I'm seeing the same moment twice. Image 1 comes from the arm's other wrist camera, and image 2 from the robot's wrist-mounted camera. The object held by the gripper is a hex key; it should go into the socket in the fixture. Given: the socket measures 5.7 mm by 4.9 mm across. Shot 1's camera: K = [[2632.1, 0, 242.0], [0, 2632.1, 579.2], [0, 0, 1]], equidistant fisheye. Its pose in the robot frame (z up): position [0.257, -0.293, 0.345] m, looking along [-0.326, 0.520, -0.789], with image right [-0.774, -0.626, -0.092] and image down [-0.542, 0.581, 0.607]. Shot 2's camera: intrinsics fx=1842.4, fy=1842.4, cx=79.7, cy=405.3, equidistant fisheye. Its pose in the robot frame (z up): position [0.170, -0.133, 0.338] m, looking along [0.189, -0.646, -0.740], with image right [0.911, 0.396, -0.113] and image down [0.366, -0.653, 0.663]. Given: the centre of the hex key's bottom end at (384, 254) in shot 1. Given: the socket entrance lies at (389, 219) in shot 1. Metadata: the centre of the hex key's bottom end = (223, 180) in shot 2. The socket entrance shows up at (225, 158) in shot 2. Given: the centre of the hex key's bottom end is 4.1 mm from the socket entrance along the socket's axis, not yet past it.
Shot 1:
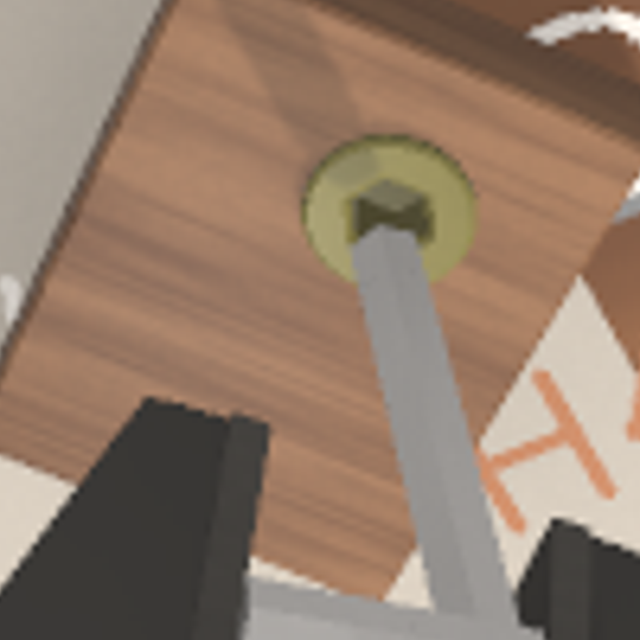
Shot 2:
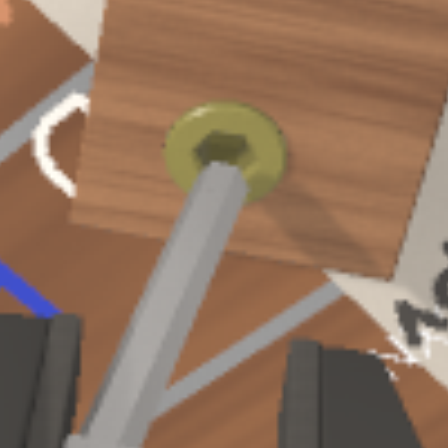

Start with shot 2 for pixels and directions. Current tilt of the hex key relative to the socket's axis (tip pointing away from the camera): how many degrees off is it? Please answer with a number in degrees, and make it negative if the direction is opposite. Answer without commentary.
-1
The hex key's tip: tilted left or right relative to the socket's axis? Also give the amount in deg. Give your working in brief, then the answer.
Tip at (223, 180)
30 mm back along its center line: (132, 388)
If it were straight, that would be at (203, 396)
The difference has a component of 71.8 px left
At about 12.57 px/mm, that's 71.8 / 12.57 = 5.7 mm
Its rear end leans asin(5.7 / 30) = 11° that way, so its tip points right
Final answer: 11 degrees right
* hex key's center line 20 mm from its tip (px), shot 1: (431, 440)
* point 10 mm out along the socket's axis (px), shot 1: (381, 298)
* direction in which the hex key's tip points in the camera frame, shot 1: [-0.09, -0.64, 0.76]
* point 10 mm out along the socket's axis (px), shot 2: (219, 221)
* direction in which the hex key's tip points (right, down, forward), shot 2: [0.30, -0.64, 0.70]
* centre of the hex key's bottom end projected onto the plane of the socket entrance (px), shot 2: (225, 156)
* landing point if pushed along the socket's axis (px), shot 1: (387, 223)
